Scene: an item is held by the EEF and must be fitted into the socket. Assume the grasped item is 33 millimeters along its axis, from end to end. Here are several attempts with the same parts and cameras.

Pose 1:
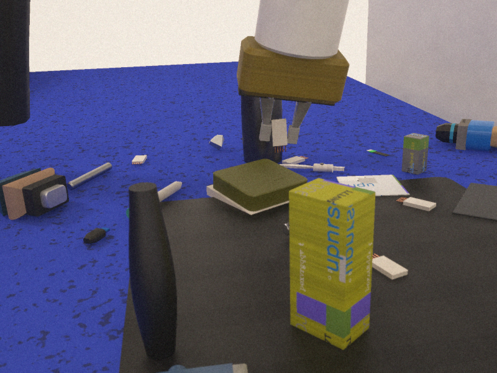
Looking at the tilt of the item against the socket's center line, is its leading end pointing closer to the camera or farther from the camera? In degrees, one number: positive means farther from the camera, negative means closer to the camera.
4
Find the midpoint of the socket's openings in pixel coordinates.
(278, 179)
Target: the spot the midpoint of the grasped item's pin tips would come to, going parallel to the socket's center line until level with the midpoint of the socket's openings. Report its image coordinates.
(278, 177)

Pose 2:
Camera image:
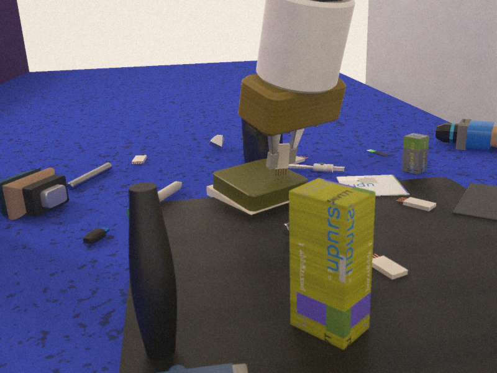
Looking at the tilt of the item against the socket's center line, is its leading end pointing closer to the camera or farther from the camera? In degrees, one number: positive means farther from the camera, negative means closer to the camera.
3
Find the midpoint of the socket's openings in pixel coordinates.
(278, 179)
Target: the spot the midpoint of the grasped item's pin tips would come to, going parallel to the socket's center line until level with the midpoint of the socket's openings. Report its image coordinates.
(280, 175)

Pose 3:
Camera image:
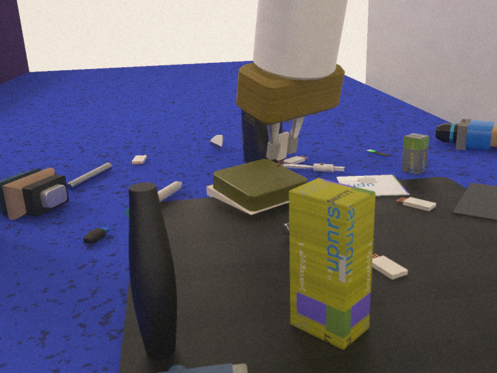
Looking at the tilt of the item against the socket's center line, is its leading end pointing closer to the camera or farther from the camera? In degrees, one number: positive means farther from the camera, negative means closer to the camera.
-3
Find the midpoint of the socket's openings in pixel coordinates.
(278, 179)
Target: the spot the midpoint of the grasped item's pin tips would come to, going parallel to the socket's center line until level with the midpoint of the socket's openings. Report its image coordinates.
(279, 176)

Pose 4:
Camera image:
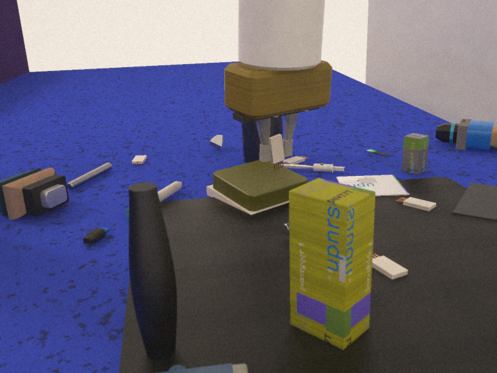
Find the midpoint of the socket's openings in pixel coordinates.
(278, 179)
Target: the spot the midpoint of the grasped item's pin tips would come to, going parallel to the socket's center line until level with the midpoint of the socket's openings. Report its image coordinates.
(278, 180)

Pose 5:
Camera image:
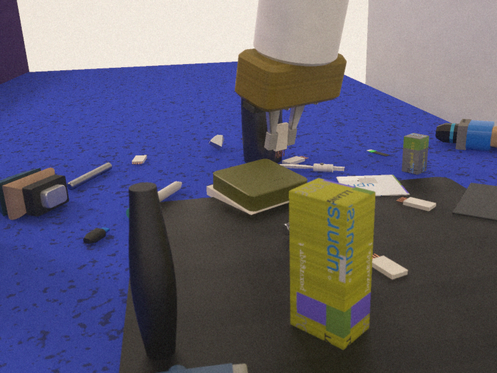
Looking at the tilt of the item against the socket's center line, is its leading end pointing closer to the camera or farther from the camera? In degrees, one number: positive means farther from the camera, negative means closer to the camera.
0
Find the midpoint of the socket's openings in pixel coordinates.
(278, 179)
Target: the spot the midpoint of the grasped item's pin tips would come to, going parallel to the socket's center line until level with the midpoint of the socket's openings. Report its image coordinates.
(278, 179)

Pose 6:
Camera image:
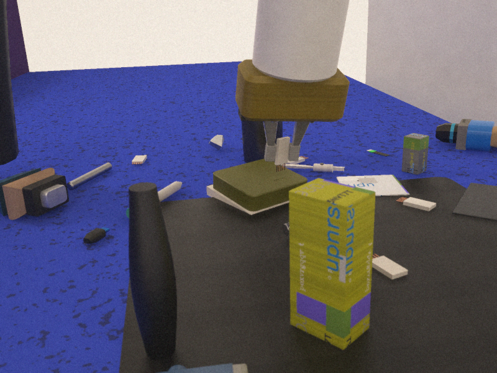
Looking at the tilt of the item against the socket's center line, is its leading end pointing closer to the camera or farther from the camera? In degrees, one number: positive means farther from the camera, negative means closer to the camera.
-1
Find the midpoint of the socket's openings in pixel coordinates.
(278, 179)
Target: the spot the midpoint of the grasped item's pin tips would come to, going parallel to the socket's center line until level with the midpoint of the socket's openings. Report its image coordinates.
(279, 181)

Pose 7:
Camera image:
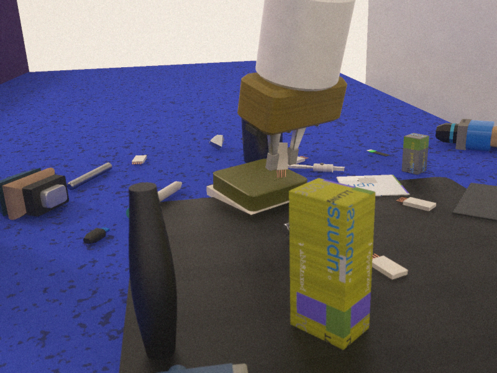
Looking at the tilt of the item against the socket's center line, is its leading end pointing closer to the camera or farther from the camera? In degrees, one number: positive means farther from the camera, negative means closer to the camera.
-18
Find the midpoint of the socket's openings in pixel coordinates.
(278, 179)
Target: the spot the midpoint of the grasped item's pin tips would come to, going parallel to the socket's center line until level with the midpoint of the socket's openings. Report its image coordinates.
(281, 180)

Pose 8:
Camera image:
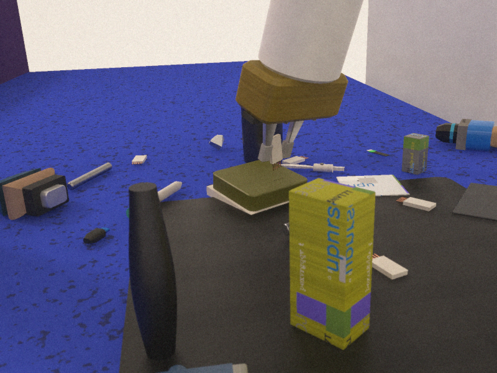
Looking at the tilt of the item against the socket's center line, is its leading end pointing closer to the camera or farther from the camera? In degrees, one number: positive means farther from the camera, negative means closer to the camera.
1
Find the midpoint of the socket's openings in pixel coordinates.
(278, 179)
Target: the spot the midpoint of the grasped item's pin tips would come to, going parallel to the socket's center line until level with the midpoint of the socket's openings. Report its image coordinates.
(276, 179)
